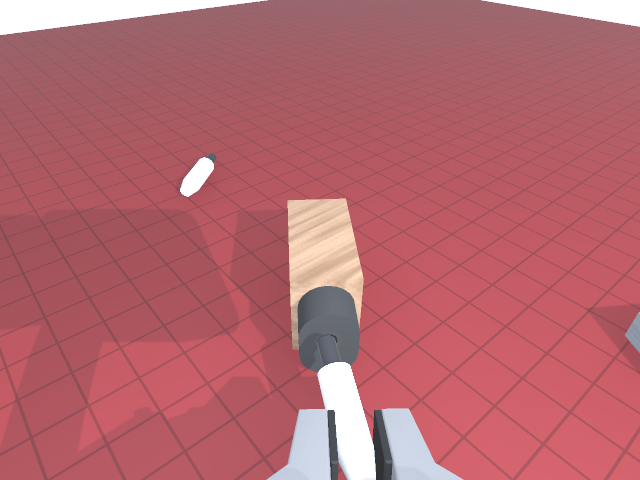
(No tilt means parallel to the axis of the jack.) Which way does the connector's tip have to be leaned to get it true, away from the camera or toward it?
Away

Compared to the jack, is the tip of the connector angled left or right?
Left.

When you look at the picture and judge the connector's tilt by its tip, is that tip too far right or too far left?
The tip is too far left.

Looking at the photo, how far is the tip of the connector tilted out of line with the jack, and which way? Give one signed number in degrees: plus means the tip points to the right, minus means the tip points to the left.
-8°

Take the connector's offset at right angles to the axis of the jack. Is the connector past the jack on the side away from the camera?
No

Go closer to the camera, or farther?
Farther.

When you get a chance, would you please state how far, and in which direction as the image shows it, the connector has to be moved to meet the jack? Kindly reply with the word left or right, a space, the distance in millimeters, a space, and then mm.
right 0.6 mm

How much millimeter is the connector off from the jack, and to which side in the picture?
0.6 mm to the left

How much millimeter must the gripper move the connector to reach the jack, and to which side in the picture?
0.6 mm to the right
